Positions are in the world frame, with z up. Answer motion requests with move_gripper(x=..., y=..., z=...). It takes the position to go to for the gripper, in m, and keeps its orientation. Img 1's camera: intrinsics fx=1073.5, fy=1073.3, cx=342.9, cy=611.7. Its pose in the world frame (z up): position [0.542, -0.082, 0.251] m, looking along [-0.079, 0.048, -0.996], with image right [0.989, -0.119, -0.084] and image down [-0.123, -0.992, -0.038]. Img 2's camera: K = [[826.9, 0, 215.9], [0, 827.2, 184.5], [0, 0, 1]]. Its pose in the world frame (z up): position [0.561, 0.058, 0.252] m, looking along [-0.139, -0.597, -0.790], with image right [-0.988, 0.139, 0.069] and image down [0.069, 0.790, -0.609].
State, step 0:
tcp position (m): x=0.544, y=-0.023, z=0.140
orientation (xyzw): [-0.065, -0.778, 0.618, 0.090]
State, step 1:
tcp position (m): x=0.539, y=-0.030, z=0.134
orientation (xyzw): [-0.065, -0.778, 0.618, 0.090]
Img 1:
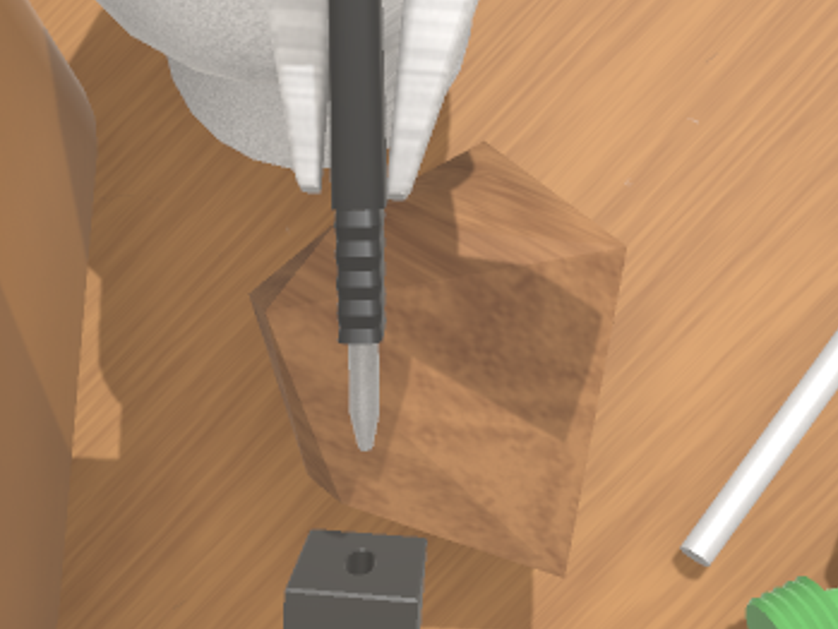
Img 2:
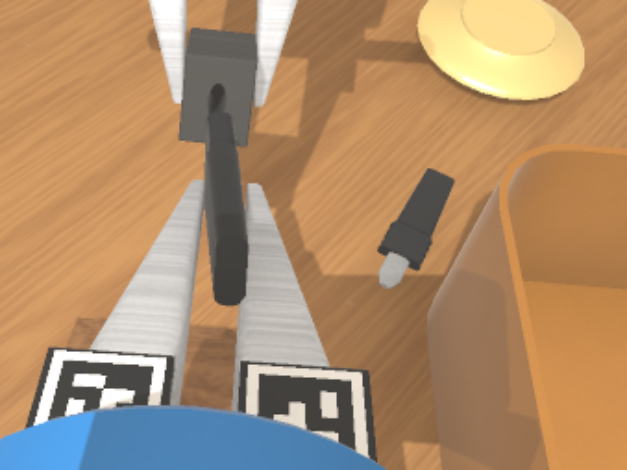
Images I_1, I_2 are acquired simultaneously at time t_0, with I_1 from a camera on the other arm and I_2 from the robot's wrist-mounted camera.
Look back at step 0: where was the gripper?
x=0.544, y=-0.023, z=0.140

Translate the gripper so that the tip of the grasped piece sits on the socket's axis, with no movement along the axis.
move_gripper(x=0.539, y=-0.030, z=0.134)
